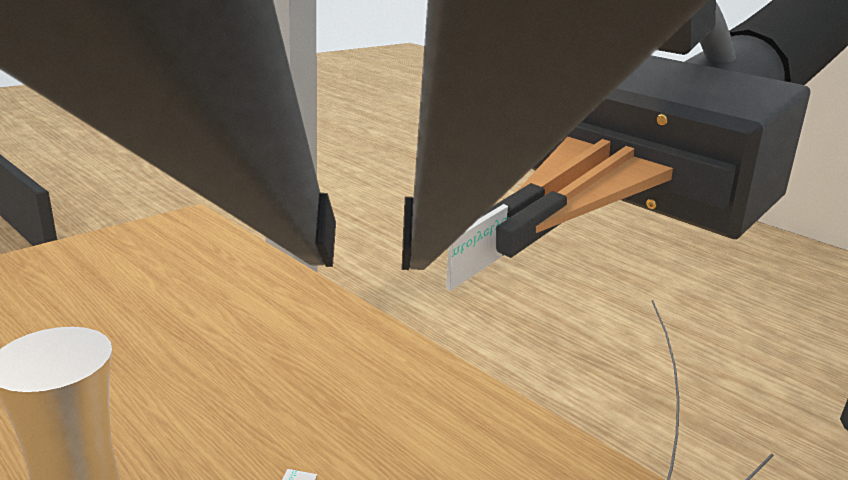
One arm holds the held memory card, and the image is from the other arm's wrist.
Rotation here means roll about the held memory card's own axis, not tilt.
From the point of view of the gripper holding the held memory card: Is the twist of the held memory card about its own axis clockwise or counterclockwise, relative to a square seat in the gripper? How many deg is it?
6 degrees counterclockwise
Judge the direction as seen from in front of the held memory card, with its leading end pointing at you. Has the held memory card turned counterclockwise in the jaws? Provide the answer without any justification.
No
